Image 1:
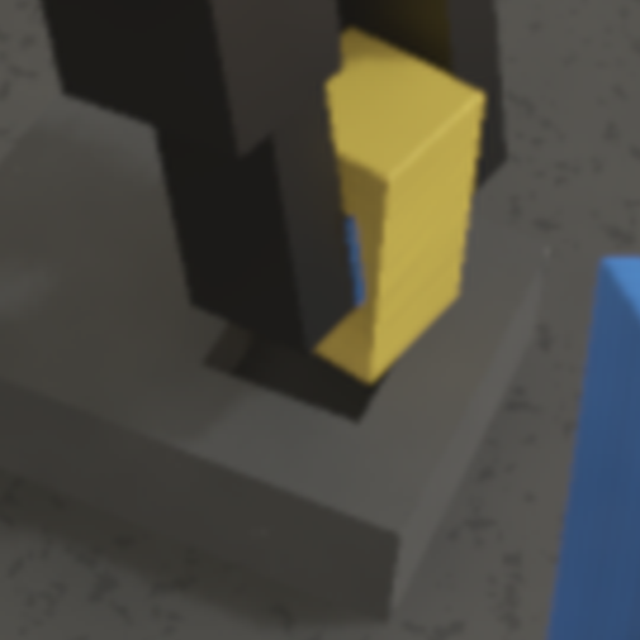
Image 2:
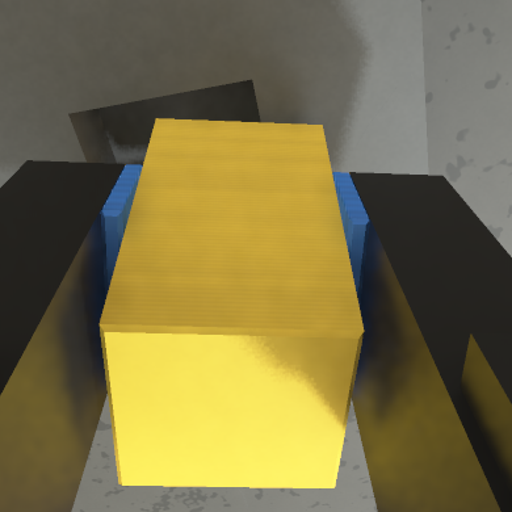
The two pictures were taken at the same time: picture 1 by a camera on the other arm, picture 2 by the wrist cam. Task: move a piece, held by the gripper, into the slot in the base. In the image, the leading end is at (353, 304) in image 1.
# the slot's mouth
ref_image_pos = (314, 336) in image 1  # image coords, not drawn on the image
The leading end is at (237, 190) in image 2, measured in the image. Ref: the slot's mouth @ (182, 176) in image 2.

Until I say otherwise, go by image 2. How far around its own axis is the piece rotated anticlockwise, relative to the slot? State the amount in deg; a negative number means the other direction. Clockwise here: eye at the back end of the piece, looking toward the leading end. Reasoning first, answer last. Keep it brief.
Across its leading end, its midline runs from (162, 187) to (311, 193)
Matched to the slot, that would run from (165, 202) to (310, 178)
So it's rolled about 13° clockwise
Answer: -13
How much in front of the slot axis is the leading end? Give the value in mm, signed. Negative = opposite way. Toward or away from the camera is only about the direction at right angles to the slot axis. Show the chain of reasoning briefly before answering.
Image 2: leading end at (237, 190), slot at (182, 176)
Image 1: leading end at (353, 304), slot at (314, 336)
Let g be the gap along the axis, d the offset away from image 2's camera, and s the offset to the right in image 2
s ≈ 8.6 mm
In image 2 it looks 1.2 mm out along the axis: 0.52 g + 0.85 d - 0.07 s = 1.2
In image 1 it looks 5.7 mm out along the axis: 0.68 g - 0.42 d + 0.59 s = 5.7
Solving: g = 1.6 mm, d = 1.1 mm
Answer: -1.1
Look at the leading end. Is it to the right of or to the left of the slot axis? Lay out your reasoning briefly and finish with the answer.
Leading end at (237, 190), slot at (182, 176)
Gap along the axis ≈ 1.6 mm
Pushed straight in, it lands at (237, 185)
Its miss has a component of 54.9 px to the right
Scale that way ≈ 6.4 px/mm
Offset = 54.9 / 6.4 = 8.6 mm
Answer: right
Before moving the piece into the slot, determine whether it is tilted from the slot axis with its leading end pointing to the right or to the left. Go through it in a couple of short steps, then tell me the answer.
Leading end at (237, 190)
30 mm back along its center line: (232, 325)
If it were straight, that would be at (240, 325)
The difference has a component of 7.1 px to the left
At about 8.48 px/mm, that's 7.1 / 8.48 = 0.8 mm
Its back end leans asin(0.8 / 30) = 2° that way, so its leading end points to the right
Answer: right
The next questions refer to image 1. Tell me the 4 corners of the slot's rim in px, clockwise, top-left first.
(272, 255), (424, 309), (359, 424), (200, 364)
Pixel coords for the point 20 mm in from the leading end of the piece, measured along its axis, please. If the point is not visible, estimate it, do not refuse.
(360, 215)
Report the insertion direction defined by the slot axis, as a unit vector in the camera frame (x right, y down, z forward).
[-0.02, 0.67, 0.74]
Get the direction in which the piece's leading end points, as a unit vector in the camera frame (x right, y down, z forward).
[0.00, 0.65, 0.76]
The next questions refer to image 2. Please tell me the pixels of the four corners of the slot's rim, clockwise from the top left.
(68, 113), (252, 79), (283, 231), (124, 258)
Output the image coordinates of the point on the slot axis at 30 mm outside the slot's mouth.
(167, 307)
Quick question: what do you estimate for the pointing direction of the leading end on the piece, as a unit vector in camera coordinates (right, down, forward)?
[-0.02, -0.56, 0.83]
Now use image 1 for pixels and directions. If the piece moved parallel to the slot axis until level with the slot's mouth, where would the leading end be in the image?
(352, 311)
